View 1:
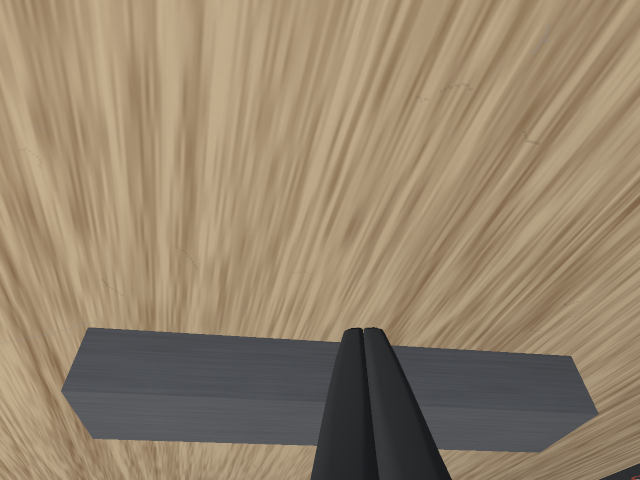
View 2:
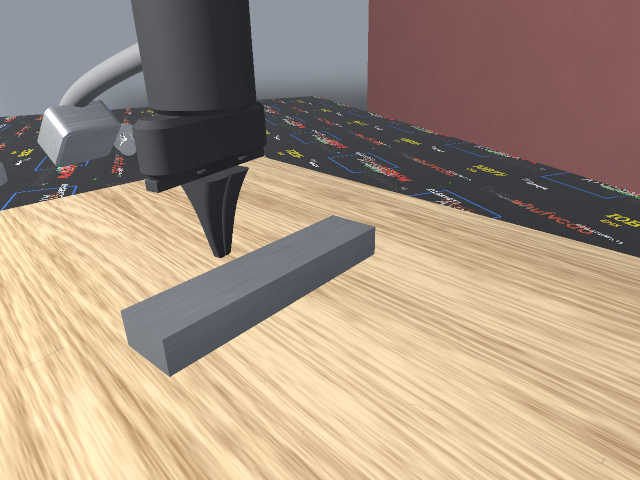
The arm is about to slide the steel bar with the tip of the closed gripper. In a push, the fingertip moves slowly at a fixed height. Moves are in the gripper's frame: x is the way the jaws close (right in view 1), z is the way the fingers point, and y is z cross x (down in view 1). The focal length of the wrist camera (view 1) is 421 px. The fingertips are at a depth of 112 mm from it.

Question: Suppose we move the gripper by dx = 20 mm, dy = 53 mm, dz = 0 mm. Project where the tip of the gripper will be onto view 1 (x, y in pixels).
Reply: (411, 411)

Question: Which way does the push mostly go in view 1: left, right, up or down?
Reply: down

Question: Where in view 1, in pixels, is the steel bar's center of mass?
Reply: (337, 396)

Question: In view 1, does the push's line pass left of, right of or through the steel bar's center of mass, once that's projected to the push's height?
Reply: Right of it

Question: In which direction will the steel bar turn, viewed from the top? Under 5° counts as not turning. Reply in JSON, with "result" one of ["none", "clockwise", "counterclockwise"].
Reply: {"result": "clockwise"}

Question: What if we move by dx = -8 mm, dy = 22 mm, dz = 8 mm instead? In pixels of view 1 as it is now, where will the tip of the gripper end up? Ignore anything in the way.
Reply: (330, 349)
